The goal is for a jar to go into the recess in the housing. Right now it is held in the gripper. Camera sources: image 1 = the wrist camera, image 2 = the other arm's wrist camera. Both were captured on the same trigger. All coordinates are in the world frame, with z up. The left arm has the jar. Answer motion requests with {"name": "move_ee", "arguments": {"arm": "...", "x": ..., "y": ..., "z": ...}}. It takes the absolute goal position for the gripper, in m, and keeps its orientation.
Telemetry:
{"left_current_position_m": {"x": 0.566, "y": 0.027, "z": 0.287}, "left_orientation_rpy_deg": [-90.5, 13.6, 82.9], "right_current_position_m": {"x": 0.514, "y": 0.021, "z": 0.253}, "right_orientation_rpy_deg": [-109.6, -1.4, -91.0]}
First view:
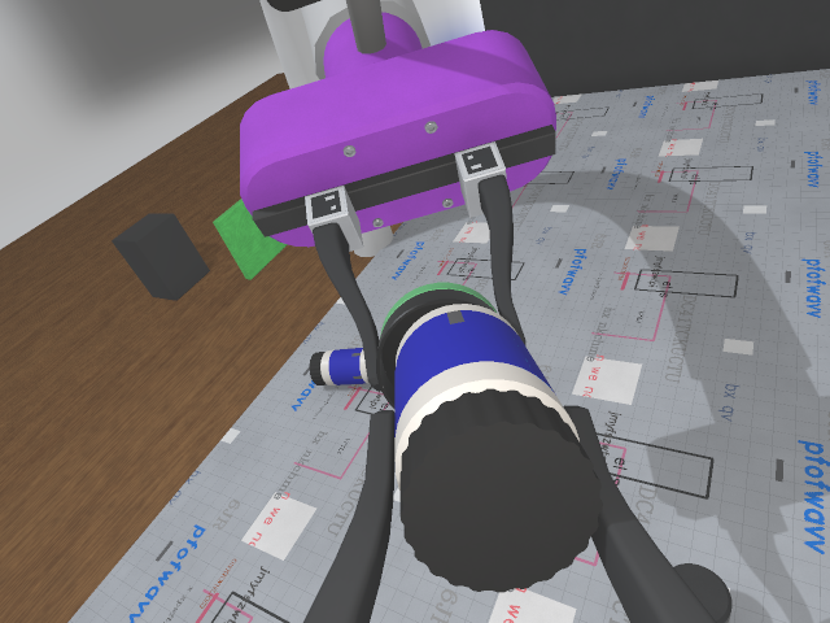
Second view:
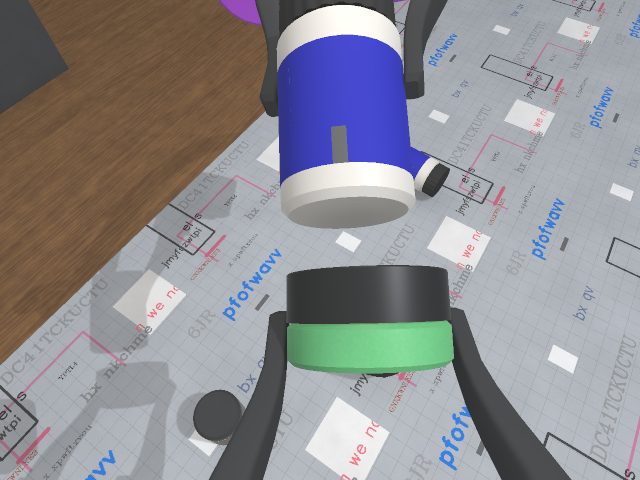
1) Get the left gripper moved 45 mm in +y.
{"name": "move_ee", "arguments": {"arm": "left", "x": 0.566, "y": 0.072, "z": 0.287}}
